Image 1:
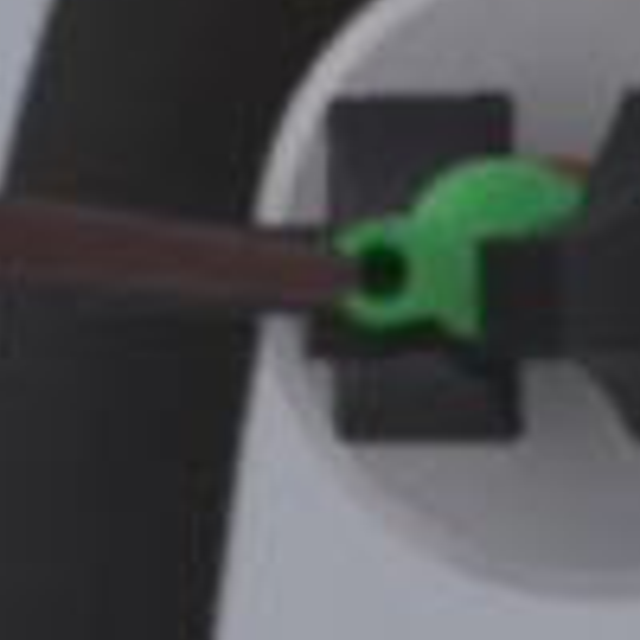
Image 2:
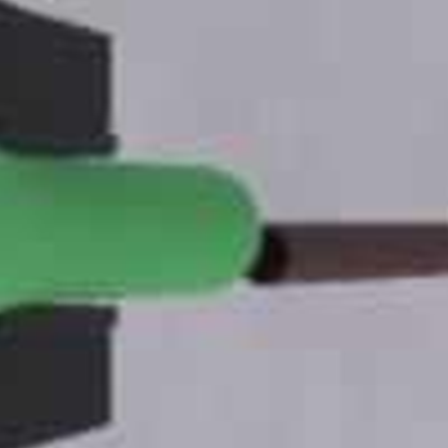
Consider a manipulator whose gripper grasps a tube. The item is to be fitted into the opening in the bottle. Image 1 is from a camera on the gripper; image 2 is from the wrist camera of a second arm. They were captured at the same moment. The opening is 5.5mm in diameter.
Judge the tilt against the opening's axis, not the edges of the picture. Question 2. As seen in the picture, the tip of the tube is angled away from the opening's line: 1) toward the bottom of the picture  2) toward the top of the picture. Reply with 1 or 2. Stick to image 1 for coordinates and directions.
1
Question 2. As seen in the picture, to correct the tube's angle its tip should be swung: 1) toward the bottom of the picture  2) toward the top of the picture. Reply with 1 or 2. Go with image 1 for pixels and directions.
2
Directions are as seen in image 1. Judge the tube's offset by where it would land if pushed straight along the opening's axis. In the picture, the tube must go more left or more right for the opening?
More right
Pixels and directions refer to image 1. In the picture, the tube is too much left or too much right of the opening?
Too much left
